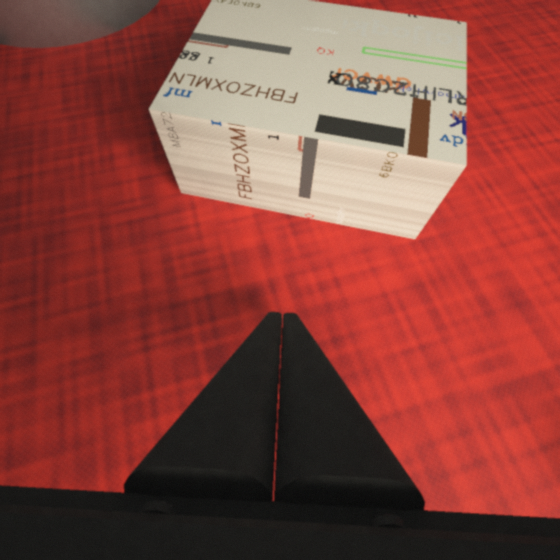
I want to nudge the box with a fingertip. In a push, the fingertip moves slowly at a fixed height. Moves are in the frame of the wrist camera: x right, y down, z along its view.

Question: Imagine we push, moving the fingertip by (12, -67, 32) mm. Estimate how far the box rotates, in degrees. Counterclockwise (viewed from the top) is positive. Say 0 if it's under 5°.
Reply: 0

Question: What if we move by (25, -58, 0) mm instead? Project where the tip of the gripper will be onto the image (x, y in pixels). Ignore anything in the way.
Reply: (356, 148)
